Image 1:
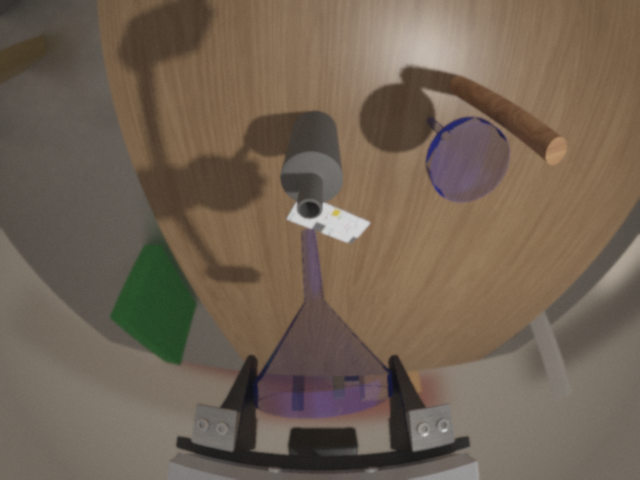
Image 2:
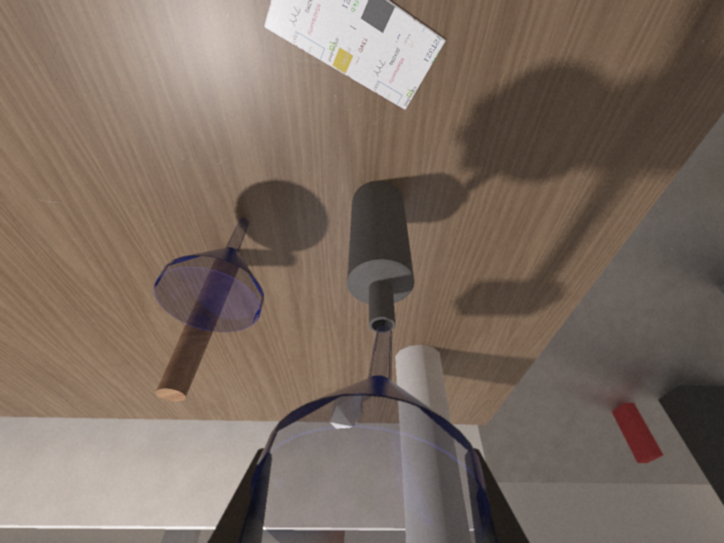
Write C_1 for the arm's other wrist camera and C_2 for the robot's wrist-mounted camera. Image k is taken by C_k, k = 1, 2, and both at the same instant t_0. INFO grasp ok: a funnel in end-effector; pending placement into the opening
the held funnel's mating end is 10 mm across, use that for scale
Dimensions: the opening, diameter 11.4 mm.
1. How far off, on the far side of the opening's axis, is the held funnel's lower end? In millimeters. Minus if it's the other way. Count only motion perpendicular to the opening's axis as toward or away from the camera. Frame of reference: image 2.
-7.3
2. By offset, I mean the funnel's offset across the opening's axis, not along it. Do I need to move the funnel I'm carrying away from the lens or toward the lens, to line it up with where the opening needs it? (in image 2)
I need to move it away from the lens.
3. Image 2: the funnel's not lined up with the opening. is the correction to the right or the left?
to the left
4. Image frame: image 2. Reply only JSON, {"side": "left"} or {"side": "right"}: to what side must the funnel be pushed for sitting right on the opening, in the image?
{"side": "left"}
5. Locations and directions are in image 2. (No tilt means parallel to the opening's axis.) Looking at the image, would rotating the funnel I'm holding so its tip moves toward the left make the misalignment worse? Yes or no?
No
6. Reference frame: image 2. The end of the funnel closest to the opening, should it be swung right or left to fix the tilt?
It should be swung left.
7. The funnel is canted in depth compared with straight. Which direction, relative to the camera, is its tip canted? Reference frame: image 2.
Away from the camera
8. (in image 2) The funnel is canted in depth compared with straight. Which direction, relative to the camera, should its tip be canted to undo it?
Toward the camera
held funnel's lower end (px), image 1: (308, 232)
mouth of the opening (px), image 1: (309, 209)
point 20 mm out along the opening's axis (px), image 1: (307, 236)
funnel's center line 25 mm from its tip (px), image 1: (312, 277)
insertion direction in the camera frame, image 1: [0.00, -0.71, 0.70]
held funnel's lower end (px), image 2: (384, 332)
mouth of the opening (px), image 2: (382, 325)
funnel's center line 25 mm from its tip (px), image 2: (381, 365)
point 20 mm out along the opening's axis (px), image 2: (383, 359)
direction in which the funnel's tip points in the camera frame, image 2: [0.10, -0.41, 0.91]
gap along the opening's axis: 9.6 mm
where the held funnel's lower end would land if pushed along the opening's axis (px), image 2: (383, 317)
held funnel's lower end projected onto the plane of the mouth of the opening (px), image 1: (309, 220)
